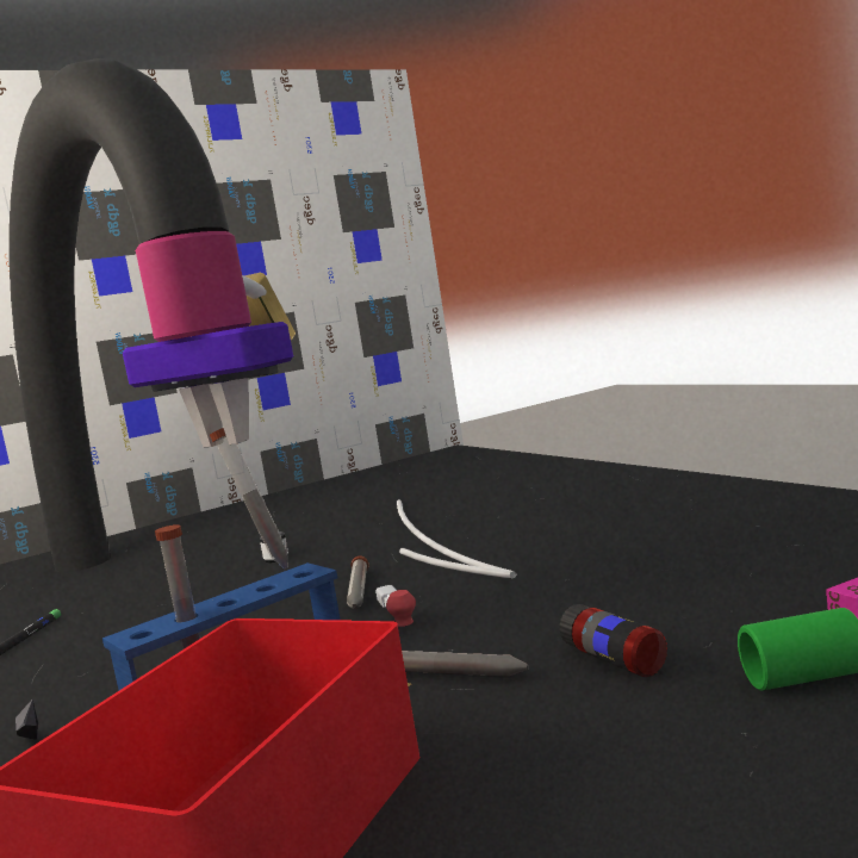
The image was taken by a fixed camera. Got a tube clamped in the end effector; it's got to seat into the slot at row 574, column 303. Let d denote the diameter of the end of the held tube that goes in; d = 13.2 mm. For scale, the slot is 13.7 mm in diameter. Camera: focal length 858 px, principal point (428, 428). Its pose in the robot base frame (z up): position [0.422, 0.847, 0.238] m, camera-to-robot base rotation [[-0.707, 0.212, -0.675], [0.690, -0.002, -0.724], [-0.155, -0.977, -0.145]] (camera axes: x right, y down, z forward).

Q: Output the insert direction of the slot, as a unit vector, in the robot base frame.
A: [0.00, 0.00, -1.00]
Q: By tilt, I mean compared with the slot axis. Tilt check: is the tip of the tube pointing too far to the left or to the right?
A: right
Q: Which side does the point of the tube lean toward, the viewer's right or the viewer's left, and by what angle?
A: The viewer's right, 15°
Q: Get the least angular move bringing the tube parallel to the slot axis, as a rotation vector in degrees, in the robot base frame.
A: [-17, -7, 0]
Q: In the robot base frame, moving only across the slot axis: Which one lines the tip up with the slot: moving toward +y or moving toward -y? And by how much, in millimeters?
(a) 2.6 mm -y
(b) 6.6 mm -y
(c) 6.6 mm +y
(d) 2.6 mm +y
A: c
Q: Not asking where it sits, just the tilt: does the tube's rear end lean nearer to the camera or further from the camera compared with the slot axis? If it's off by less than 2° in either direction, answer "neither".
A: Further
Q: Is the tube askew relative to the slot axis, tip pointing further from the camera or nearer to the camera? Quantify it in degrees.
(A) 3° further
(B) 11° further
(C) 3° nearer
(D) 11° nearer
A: D
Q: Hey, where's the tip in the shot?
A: (286, 568)
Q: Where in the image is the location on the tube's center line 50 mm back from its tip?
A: (256, 506)
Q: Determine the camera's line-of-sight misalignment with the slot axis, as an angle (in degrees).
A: 74°
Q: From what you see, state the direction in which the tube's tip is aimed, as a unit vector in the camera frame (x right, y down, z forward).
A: [0.43, 0.90, 0.01]
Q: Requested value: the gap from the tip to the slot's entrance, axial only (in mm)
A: 6.9 mm
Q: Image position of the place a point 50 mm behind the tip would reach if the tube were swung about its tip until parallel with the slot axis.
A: (273, 502)
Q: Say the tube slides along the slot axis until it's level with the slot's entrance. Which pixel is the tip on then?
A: (287, 576)
